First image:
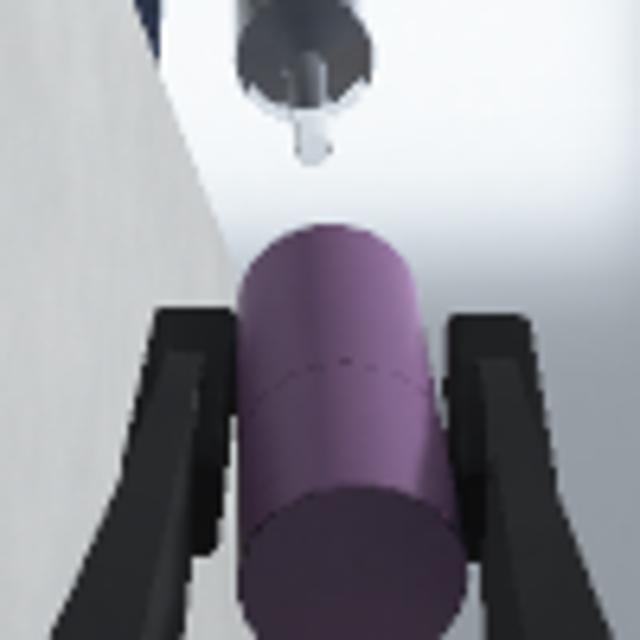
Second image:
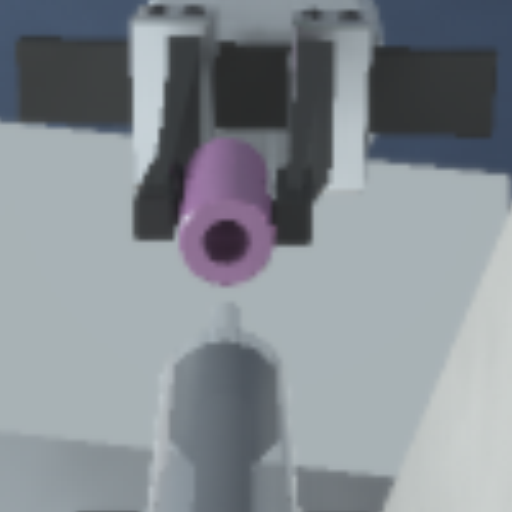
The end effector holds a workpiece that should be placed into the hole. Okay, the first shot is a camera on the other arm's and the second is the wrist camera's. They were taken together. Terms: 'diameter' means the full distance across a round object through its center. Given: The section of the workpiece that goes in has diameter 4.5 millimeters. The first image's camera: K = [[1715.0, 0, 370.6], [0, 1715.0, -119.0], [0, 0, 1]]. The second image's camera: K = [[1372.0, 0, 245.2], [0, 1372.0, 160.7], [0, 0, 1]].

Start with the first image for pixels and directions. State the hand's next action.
It's lined up and straight, so push it straight in.

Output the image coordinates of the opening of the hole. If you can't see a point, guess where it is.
(327, 302)

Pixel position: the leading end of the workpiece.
(313, 150)

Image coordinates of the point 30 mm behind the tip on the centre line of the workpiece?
(302, 34)

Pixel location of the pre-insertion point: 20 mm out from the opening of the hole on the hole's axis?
(317, 189)

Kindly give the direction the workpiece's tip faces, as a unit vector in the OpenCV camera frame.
[0.07, 0.30, -0.95]

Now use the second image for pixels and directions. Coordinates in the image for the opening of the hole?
(226, 242)

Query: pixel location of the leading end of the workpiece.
(225, 313)

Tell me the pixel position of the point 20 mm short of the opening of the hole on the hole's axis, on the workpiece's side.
(225, 290)

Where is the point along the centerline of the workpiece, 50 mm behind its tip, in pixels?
(223, 503)

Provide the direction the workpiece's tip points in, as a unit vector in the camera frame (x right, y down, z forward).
[-0.01, -0.29, 0.96]

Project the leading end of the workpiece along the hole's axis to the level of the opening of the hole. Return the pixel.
(226, 242)

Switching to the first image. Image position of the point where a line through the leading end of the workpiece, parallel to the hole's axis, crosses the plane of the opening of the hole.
(327, 302)

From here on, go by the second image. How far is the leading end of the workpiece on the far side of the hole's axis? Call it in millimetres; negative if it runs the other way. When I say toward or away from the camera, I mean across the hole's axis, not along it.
0.0
